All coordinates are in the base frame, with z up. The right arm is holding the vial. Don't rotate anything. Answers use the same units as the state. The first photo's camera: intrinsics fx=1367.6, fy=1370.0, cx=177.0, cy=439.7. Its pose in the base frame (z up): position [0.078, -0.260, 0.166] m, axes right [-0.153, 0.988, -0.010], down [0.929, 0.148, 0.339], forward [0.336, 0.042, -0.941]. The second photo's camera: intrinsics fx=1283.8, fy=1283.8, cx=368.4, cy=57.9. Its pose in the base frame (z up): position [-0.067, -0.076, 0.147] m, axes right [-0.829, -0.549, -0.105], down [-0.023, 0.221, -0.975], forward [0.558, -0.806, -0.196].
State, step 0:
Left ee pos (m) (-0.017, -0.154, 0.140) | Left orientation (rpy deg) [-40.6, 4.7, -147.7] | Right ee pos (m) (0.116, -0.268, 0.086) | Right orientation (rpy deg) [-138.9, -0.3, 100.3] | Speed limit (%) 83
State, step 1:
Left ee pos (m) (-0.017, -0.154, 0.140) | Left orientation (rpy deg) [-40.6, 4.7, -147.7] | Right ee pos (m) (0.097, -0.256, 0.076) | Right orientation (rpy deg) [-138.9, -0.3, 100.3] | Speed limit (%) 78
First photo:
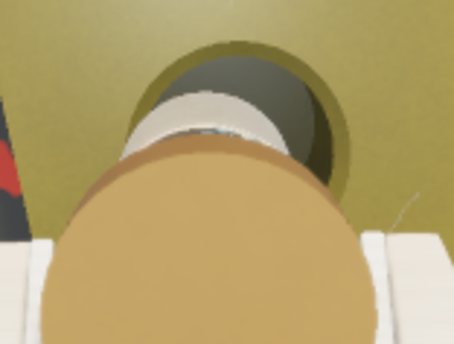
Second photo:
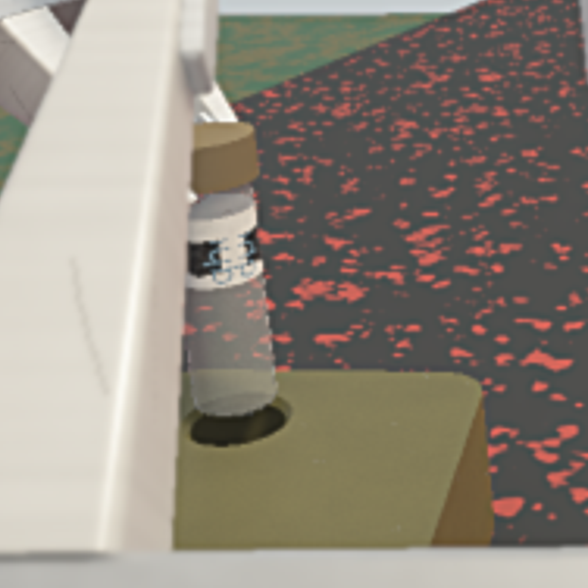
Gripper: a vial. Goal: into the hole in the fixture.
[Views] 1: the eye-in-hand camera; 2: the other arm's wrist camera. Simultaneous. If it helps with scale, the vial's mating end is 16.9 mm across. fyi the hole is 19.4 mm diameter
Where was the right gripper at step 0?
(0.116, -0.268, 0.086)

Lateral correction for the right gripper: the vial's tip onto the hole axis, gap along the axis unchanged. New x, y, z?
(0.095, -0.253, 0.076)

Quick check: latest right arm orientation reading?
[-138.9, -0.3, 100.3]
